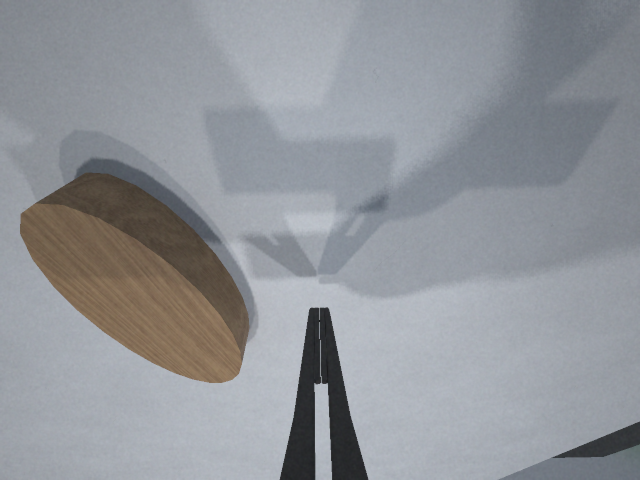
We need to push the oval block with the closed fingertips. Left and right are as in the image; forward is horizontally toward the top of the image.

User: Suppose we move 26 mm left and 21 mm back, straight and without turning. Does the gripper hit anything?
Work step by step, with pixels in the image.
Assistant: Path of the gripper's tip: (319, 309) to (267, 335)
Height above the table: 15 mm to 15 mm
Nothing is in the way.
Answer: No

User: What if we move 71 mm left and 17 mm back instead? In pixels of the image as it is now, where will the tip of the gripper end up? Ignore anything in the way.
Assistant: (175, 333)
